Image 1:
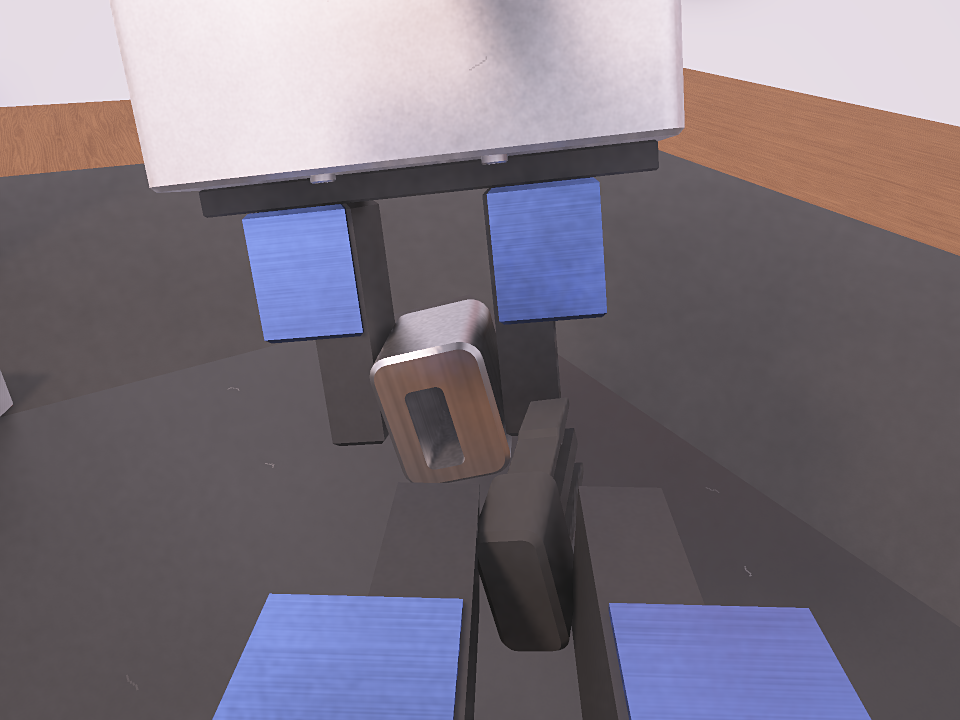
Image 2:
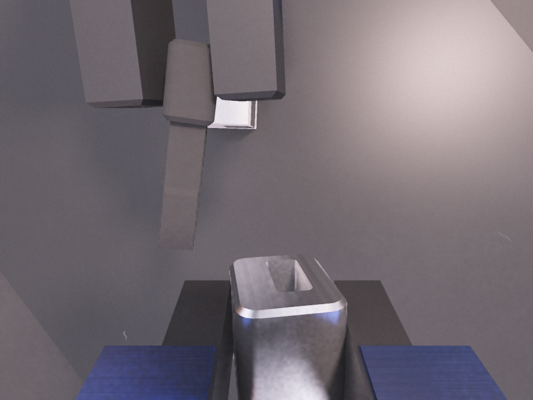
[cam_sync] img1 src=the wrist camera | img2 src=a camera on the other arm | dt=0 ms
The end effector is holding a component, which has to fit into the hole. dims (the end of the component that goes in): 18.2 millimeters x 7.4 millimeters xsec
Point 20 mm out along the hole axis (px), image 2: (286, 195)
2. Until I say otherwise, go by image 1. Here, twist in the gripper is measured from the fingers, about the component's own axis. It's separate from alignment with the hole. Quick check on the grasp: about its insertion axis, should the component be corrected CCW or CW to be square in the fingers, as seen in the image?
CW
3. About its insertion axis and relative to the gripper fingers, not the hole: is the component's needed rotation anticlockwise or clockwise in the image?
clockwise
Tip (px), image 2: (179, 238)
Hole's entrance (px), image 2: (287, 274)
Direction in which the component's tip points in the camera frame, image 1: [0.22, -0.44, 0.87]
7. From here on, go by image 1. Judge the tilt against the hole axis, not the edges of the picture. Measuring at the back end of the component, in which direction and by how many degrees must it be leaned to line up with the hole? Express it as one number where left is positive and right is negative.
-9°
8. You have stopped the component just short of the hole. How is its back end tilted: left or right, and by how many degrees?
Left, 9°
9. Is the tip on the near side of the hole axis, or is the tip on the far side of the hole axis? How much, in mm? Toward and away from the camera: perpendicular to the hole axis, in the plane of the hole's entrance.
7.6 mm to the near side
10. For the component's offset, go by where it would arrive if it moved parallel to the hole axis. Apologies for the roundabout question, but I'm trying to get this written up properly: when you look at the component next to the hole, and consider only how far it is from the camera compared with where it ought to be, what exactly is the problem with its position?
It's too close to the camera
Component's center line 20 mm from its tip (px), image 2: (187, 154)
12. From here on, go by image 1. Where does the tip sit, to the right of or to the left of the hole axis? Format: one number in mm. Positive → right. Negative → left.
24.8
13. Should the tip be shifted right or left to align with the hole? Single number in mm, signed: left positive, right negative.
24.8
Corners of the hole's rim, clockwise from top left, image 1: (402, 394), (441, 385), (466, 463), (429, 470)
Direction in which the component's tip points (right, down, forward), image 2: [-0.14, 0.97, 0.18]
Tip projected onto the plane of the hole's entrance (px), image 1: (555, 410)
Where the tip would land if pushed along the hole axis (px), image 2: (182, 280)
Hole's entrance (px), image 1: (435, 429)
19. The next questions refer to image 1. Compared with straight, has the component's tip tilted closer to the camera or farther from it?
Closer to the camera.
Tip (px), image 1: (557, 436)
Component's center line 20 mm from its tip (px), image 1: (542, 499)
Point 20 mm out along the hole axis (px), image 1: (421, 481)
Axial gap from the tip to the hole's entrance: 10.8 mm
